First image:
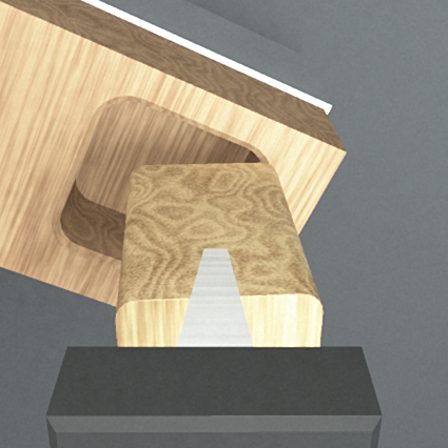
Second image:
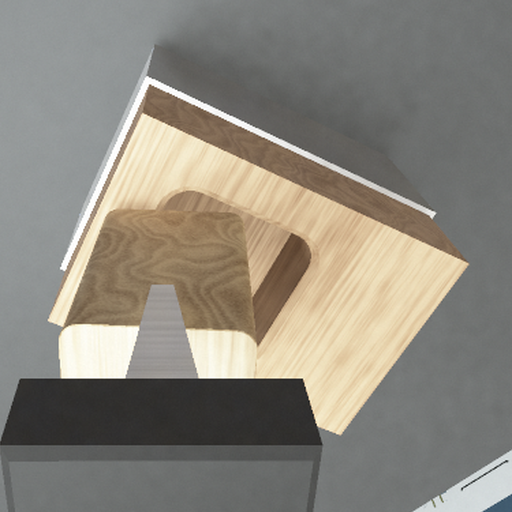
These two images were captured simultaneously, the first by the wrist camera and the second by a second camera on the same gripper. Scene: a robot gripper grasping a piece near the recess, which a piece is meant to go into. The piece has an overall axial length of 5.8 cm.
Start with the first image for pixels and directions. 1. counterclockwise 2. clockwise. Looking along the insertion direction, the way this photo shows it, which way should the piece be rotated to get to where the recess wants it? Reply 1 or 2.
2

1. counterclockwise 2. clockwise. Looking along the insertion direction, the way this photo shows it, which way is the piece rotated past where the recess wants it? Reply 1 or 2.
1

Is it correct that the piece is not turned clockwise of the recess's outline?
Yes

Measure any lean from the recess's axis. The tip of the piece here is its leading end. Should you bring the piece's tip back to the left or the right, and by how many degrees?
The right, 2°

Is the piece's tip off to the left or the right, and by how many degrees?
The left, 2°

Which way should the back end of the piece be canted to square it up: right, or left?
It should be canted left.

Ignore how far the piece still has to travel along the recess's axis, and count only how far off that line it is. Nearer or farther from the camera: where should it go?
nearer

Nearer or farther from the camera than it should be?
farther

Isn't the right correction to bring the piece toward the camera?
Yes

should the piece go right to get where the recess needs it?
no

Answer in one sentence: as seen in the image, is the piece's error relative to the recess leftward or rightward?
Its error is rightward.
